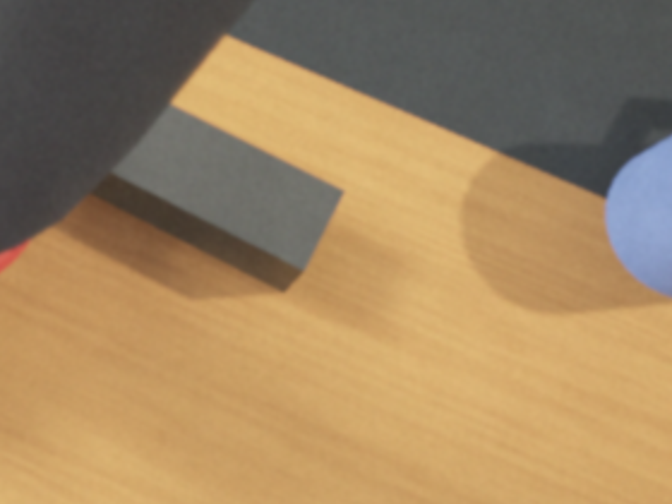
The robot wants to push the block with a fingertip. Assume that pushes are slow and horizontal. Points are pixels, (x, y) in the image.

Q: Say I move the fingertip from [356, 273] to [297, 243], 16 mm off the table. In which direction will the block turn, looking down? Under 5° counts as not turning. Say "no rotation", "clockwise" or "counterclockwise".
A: no rotation
